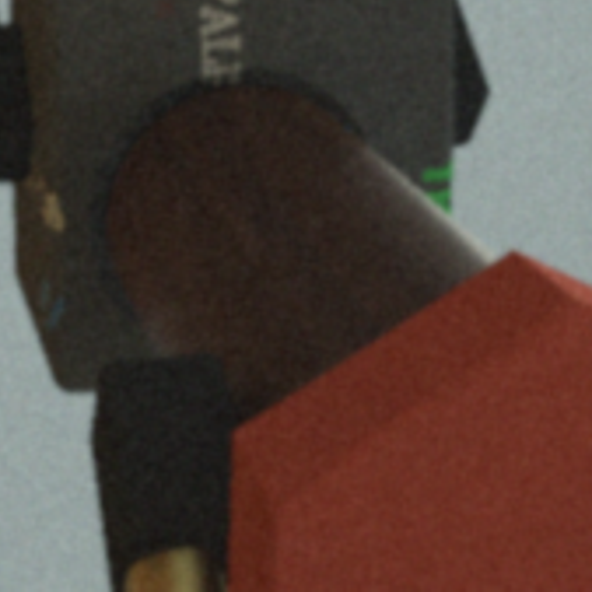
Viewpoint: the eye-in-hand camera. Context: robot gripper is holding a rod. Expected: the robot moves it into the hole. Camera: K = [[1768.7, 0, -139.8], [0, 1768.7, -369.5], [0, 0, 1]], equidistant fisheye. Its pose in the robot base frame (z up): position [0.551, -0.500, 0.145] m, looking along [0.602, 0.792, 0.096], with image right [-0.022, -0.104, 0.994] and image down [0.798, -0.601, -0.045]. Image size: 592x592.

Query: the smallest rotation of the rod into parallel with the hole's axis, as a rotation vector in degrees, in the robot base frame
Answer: [0, 0, -1]
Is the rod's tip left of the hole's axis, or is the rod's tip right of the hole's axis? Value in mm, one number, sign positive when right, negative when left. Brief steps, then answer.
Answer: Tip at (239, 215), hole at (237, 214)
Gap along the axis ≈ 3.3 mm
Pushed straight in, it lands at (232, 208)
Its miss has a component of 5.0 px left
Scale that way ≈ 8.6 px/mm
Offset = 5.0 / 8.6 = 0.6 mm
So: -0.6
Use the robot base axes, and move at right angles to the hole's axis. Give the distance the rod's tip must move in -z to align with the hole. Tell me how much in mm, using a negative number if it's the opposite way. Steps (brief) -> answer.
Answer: Move right ≈ 0.6 mm, along [-0.01, -0.09, 1.00]
Move down in the image ≈ 0.8 mm, along [0.76, -0.64, -0.05]
z: 0.6 × 1.0 + 0.8 × -0.05 = 0.6 mm
So: -0.6
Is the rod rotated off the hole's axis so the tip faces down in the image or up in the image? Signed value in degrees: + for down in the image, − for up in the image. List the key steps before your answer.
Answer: Tip at (239, 215)
50 mm back along its center line: (368, 379)
If it were straight, that would be at (372, 368)
The difference has a component of 10.8 px down in the image
At about 10.83 px/mm, that's 10.8 / 10.83 = 1.0 mm
Its tail end leans asin(1.0 / 50) = 1° that way, so its tip points up in the image
So: -1
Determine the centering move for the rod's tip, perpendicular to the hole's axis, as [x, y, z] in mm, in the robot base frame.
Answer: [0.6, -0.6, 0.5]
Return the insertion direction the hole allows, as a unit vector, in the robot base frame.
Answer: [0.65, 0.76, 0.07]
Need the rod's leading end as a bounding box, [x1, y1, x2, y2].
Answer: [107, 86, 366, 340]
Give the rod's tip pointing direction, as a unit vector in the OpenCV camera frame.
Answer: [-0.02, 0.03, 1.00]
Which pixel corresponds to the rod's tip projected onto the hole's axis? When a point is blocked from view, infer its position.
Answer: (244, 222)
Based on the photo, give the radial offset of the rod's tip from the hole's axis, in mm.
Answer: 1.0 mm
